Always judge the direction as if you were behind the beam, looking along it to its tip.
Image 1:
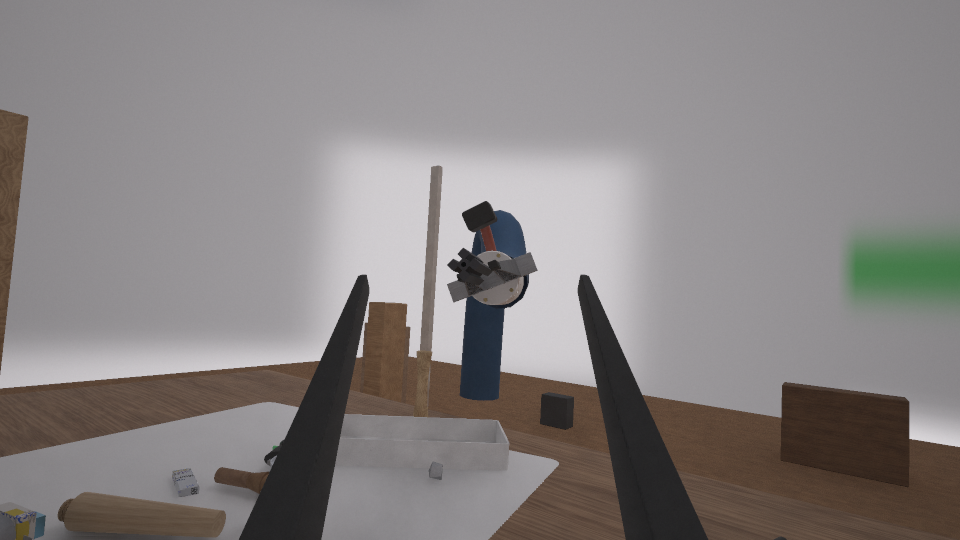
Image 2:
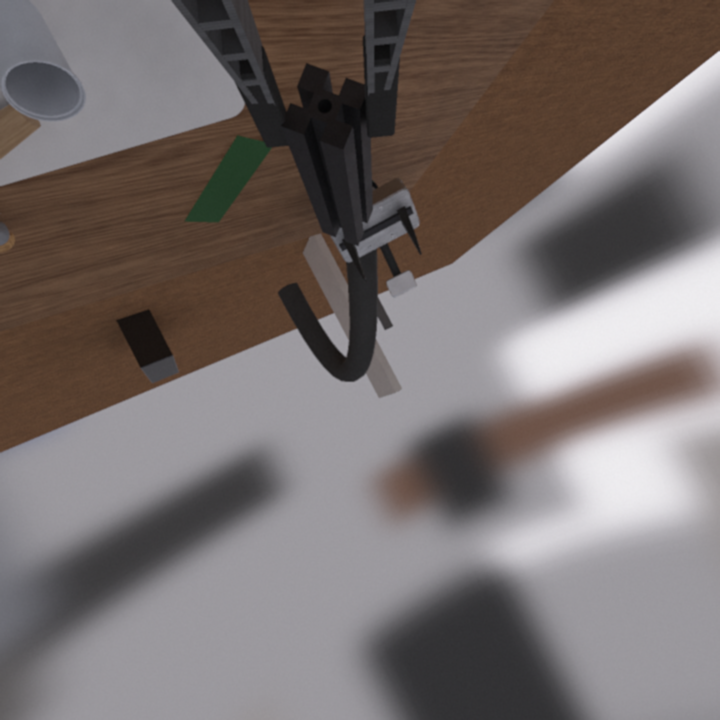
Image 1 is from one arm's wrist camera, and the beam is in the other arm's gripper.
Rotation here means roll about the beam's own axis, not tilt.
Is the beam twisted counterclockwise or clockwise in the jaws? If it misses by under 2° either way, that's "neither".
clockwise
